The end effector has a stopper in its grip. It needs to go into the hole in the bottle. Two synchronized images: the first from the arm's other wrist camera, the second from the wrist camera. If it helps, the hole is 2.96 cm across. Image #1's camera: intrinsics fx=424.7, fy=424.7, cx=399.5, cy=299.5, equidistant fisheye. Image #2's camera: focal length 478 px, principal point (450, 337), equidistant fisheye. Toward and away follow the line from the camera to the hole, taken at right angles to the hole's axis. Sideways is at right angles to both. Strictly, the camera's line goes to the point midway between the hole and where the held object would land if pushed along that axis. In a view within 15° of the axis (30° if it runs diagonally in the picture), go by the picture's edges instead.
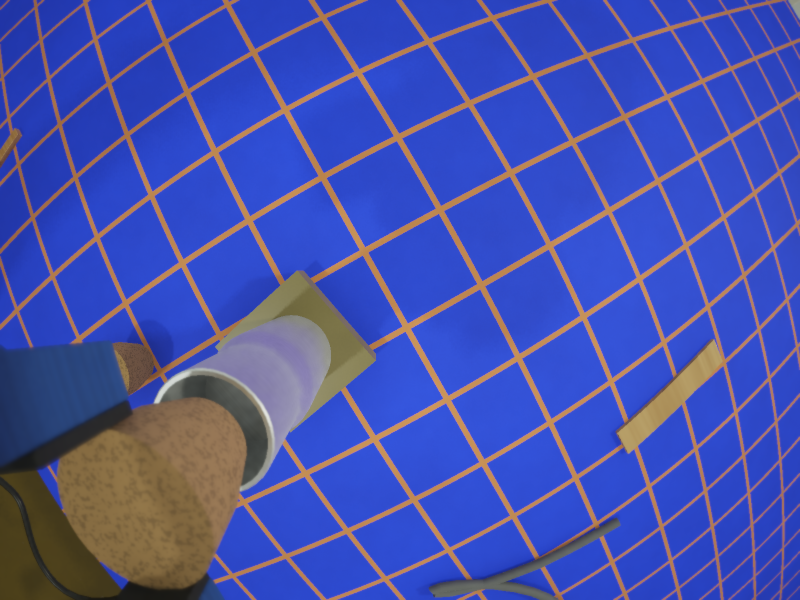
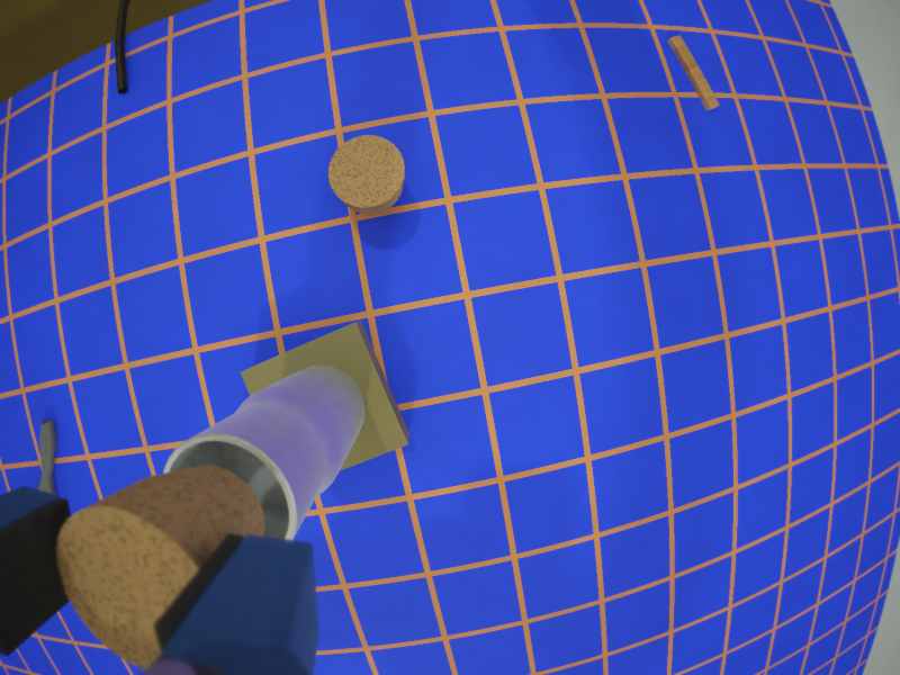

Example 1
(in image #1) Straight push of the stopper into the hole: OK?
Yes. It's lined up and straight, so guide it straight in.
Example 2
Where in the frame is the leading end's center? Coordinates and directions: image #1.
(202, 442)
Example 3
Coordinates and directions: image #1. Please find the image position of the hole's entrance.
(208, 435)
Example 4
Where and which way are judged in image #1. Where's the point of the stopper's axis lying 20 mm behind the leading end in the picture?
(164, 480)
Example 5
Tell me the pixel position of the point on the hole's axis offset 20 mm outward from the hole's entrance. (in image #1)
(173, 470)
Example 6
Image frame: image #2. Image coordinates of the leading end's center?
(216, 514)
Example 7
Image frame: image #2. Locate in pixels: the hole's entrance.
(224, 506)
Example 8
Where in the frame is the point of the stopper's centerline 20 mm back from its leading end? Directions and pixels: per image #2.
(173, 558)
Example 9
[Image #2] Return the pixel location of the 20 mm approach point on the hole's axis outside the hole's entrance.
(184, 547)
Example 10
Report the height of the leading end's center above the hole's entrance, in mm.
4.5
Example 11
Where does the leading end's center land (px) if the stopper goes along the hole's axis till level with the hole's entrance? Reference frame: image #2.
(224, 506)
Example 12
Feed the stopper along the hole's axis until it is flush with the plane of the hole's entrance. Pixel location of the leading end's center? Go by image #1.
(209, 435)
